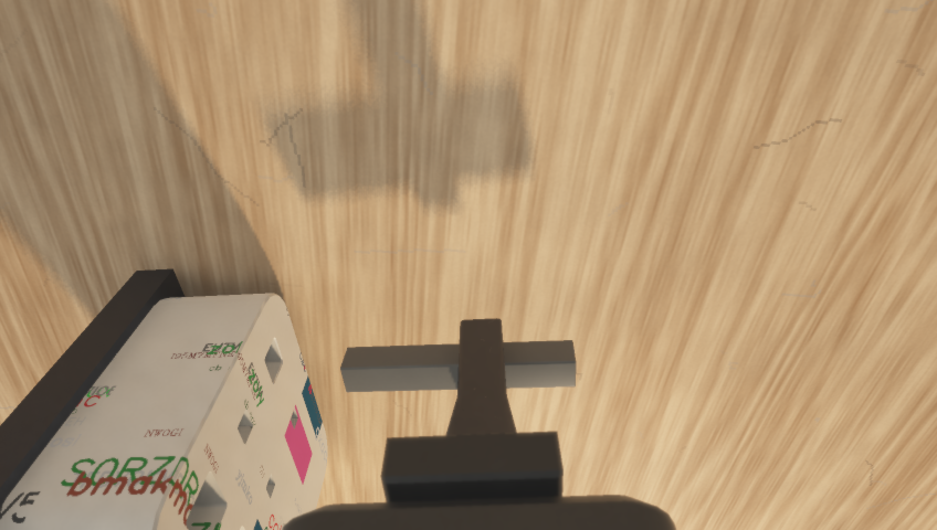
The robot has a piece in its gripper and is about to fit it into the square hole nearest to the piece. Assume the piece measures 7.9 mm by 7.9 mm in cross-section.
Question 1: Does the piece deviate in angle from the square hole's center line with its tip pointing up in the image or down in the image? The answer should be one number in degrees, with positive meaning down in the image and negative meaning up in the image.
0
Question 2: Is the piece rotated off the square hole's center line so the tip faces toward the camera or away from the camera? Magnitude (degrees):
2 deg away
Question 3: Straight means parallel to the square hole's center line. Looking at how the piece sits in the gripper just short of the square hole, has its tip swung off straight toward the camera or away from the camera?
Its tip has swung 2° away from the camera.
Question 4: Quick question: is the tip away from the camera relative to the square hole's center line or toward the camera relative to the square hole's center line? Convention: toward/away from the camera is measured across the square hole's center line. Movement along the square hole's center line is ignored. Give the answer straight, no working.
Toward
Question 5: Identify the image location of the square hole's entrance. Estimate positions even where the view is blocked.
(274, 360)
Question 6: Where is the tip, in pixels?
(346, 369)
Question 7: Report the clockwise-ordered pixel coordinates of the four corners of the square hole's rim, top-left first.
(274, 337), (283, 361), (273, 384), (264, 359)
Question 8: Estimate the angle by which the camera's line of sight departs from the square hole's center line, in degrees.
68
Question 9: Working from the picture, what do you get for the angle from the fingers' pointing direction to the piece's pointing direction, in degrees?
87
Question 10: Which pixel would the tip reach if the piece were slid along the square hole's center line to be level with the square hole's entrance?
(267, 372)
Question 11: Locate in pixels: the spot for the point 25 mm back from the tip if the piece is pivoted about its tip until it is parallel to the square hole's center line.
(451, 365)
